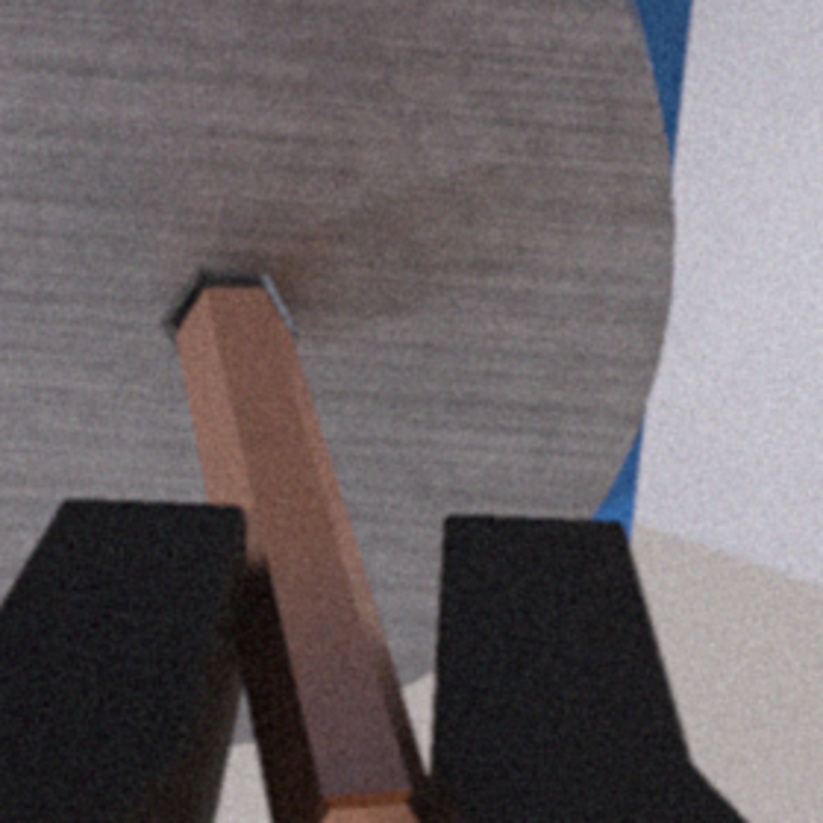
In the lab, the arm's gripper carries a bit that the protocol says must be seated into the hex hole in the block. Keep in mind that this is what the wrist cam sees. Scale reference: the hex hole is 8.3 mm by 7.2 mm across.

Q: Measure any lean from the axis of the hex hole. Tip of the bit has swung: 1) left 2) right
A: 1

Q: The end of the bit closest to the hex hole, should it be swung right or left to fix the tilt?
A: It should be swung right.

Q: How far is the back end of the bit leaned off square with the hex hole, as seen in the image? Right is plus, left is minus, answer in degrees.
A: 11°
